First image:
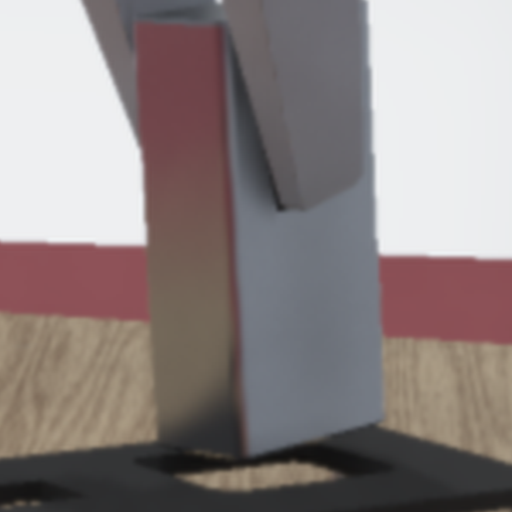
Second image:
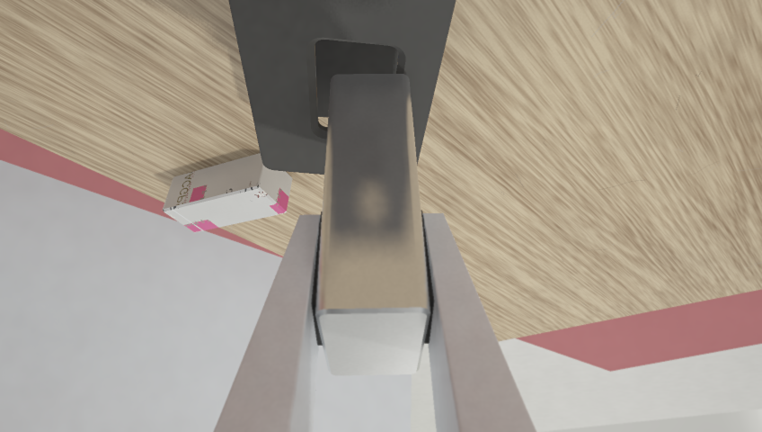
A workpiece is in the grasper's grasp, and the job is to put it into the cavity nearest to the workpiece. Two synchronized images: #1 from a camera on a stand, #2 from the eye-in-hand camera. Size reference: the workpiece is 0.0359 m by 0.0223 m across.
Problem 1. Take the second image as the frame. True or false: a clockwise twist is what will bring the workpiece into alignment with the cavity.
True
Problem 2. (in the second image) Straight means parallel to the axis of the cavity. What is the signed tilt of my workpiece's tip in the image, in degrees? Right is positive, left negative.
-4°
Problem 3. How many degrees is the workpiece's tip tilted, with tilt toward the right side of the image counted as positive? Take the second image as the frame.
-4°
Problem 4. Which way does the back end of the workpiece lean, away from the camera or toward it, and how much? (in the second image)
Toward the camera, 6 degrees.
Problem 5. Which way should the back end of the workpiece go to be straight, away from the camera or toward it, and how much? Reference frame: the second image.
Away from the camera, 6 degrees.
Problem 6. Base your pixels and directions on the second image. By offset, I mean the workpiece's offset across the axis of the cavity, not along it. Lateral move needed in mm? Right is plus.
-5.6 mm
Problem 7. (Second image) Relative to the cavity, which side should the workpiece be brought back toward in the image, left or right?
Left
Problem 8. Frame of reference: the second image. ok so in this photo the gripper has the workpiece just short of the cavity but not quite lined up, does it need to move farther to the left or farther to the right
farther to the left
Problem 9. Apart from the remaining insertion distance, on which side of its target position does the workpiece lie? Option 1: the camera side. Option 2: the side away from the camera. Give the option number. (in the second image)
2
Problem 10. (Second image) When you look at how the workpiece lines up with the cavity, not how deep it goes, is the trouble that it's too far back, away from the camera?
Yes
